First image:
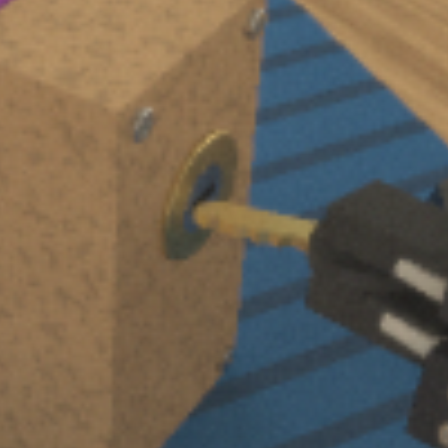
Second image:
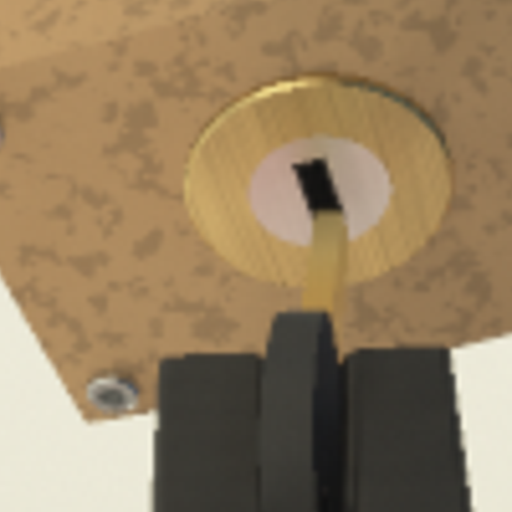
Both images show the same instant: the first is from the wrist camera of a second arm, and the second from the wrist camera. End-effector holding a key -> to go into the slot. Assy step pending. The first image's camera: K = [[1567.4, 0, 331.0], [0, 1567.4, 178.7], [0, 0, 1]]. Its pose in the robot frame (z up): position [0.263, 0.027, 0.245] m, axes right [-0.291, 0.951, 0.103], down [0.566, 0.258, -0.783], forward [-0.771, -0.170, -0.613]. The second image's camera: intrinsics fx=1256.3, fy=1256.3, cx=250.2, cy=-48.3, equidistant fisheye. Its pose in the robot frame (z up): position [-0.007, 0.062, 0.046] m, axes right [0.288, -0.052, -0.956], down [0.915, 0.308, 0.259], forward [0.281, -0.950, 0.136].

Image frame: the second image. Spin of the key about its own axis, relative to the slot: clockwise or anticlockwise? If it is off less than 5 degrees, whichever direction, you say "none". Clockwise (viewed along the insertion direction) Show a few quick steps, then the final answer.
Across its tip, its midline runs from (320,231) to (347,229)
Matched to the slot, that would run from (321,233) to (347,228)
So it's rolled about 9° clockwise
Answer: clockwise

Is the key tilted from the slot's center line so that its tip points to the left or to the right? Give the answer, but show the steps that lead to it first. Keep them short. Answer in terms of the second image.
Tip at (334,230)
30 mm back along its center line: (310,432)
If it were straight, that would be at (353,473)
The difference has a component of 39.8 px to the left
At about 12.89 px/mm, that's 39.8 / 12.89 = 3.1 mm
Its back end leans asin(3.1 / 30) = 6° that way, so its tip points to the right
Answer: right

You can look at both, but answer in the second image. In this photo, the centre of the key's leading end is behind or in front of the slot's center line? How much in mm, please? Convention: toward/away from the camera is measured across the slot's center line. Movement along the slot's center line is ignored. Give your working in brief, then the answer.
The second image: tip at (334,230), slot at (319,193)
The first image: tip at (196,212), slot at (202,197)
Let g be the gap along the axis, d the offset away from the second image's camera, and s the offset to the right in the second image
s ≈ 1.1 mm
In the second image it looks 3.8 mm out along the axis: 0.63 g + 0.78 d - 0.01 s = 3.8
In the first image it looks 0.0 mm out along the axis: 0.93 g - 0.32 d + 0.19 s = 0.0
Solving: g = 1.1 mm, d = 4.0 mm
Answer: behind, 4.0 mm

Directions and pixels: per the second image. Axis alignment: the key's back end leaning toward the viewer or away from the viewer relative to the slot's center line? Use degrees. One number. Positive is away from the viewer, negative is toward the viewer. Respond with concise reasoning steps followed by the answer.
If it were straight, the key would be seen about 41° from end-on
It's seen about 32° from end-on
Its back end leans 41 - 32 = 9° toward the viewer, so its tip points away from the viewer
Answer: -9
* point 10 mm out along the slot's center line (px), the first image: (249,217)
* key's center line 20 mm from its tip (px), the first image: (300,236)
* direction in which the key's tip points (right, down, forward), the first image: [-0.96, -0.20, 0.21]
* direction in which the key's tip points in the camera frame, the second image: [0.12, -0.33, 0.94]
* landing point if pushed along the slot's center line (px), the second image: (333,223)
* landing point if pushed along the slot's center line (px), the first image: (191,210)
